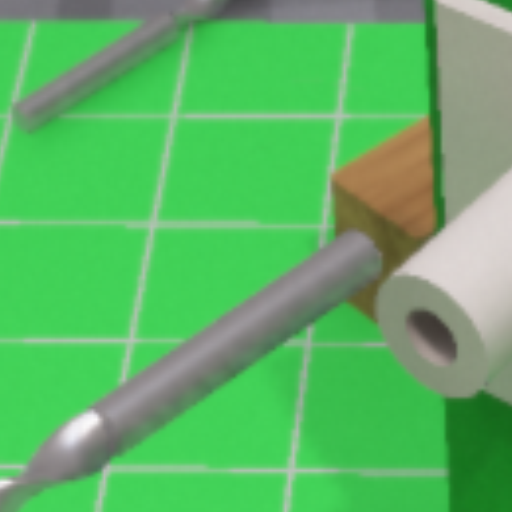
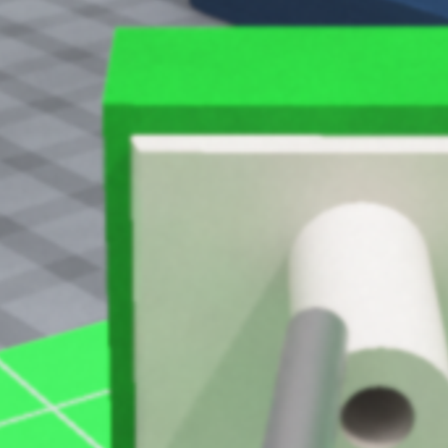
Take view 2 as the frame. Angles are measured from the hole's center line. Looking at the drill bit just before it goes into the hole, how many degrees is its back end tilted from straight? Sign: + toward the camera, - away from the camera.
+2°
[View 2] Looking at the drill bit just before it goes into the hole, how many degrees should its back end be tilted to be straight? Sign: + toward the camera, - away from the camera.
-2°
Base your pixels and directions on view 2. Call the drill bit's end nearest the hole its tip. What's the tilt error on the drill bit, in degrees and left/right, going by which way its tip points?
6° right
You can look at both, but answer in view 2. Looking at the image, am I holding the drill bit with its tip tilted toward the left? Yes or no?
No
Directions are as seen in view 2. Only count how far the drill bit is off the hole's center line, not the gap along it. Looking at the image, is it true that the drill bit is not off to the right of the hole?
Yes
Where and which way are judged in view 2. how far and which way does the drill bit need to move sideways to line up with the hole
3.7 mm right
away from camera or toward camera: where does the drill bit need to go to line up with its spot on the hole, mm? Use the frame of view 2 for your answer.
away from camera, 9.0 mm
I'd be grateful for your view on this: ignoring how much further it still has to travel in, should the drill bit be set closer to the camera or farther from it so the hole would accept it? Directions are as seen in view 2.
farther
